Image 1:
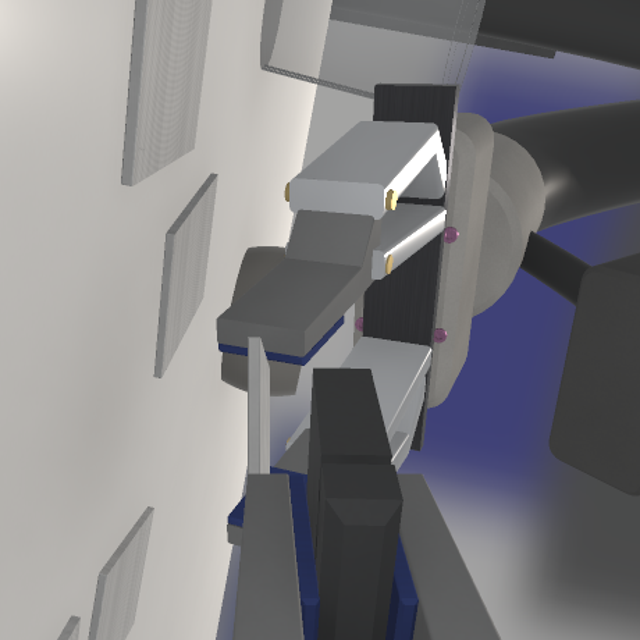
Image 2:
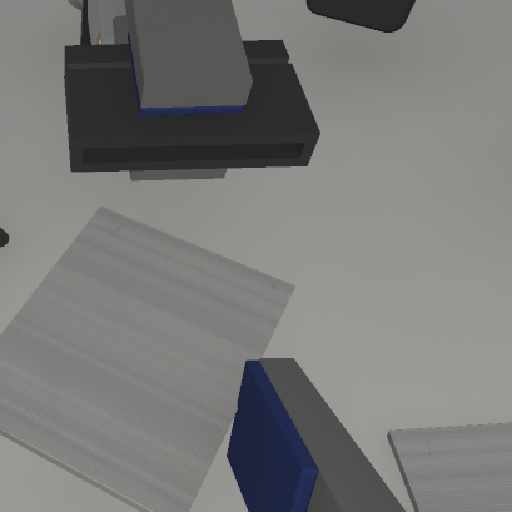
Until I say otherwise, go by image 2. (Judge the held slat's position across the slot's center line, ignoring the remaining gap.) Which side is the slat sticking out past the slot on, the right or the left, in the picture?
left
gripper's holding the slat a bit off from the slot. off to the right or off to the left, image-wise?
to the left
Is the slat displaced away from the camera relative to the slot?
Yes
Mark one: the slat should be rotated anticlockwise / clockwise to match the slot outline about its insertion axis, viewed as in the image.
anticlockwise
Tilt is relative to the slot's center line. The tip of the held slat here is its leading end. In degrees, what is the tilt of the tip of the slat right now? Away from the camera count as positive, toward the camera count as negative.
+13°
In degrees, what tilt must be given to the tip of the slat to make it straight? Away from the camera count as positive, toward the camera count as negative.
-13°
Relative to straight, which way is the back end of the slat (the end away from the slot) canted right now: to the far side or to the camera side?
Camera side
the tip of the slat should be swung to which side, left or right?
left
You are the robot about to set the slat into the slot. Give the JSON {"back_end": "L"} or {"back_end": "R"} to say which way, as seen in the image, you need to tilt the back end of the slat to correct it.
{"back_end": "R"}
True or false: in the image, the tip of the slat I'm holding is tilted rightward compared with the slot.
True
